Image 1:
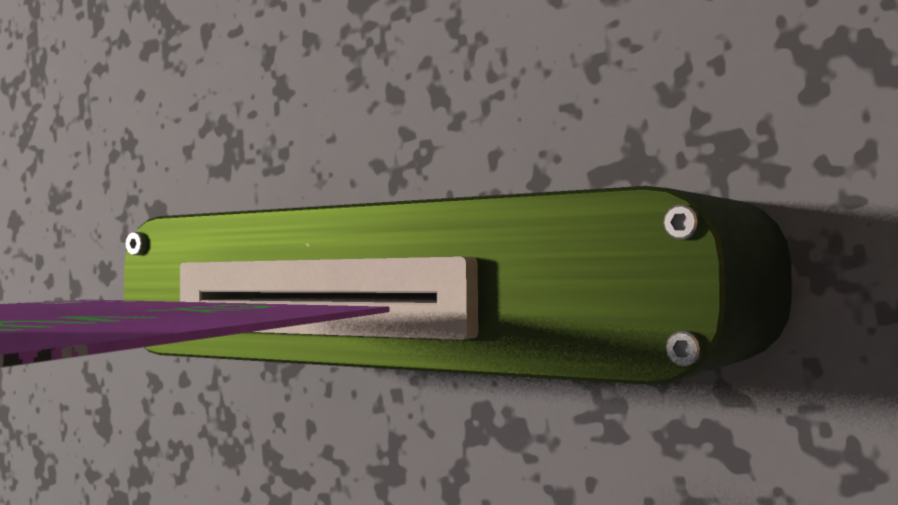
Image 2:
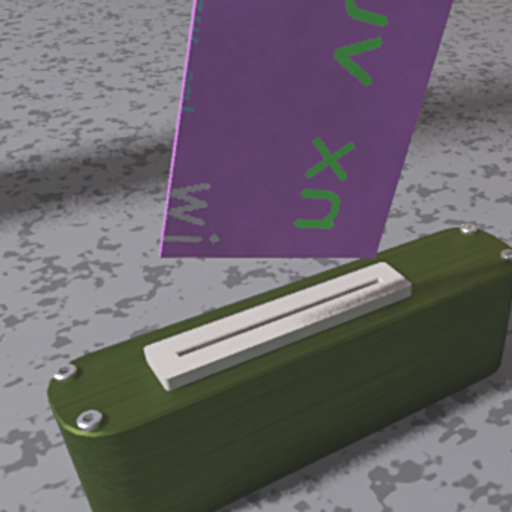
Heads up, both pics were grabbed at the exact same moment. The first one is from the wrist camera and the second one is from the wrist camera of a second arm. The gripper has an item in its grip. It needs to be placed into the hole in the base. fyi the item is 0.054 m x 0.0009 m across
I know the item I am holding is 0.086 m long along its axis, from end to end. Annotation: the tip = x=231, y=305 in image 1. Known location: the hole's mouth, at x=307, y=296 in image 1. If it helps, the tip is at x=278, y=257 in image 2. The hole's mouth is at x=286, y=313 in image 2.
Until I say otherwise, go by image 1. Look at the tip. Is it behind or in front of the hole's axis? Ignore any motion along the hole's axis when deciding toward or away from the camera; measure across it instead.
behind

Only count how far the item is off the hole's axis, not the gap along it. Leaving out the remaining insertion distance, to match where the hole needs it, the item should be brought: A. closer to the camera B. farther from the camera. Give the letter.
A

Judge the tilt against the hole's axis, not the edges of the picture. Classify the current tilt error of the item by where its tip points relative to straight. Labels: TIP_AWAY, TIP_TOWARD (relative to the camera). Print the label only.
TIP_AWAY

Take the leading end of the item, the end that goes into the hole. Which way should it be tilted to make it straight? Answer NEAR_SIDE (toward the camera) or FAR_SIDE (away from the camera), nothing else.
NEAR_SIDE

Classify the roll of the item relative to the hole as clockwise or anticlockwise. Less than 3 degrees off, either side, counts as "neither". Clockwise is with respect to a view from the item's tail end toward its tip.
neither

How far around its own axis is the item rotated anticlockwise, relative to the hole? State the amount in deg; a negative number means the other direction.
-1

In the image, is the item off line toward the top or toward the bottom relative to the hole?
Toward the bottom

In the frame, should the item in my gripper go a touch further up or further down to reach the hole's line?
up
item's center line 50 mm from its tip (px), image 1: x=10, y=323
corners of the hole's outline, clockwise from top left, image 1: x=202, y=291, x=432, y=292, x=432, y=303, x=202, y=300
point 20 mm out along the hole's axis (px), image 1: x=221, y=301
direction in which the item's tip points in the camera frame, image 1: [0.26, 0.02, 0.96]
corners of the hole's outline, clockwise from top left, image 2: x=179, y=351, x=376, y=278, x=379, y=281, x=182, y=355
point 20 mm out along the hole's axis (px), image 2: x=281, y=241
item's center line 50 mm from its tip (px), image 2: x=333, y=16
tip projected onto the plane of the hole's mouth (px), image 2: x=283, y=317
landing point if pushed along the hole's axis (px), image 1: x=301, y=301

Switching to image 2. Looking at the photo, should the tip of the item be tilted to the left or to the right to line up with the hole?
To the right.

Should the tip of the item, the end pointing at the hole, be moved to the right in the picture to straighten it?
Yes
